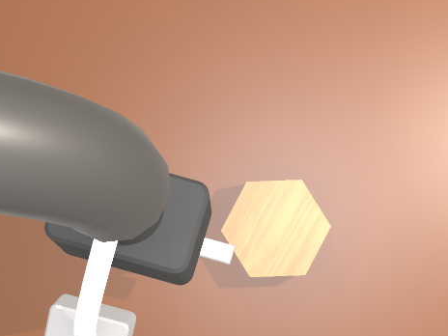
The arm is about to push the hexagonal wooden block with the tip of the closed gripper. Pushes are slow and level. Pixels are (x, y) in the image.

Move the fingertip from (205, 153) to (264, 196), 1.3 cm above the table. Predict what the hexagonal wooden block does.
It slides, and turns clockwise by about 10° (seen from above).
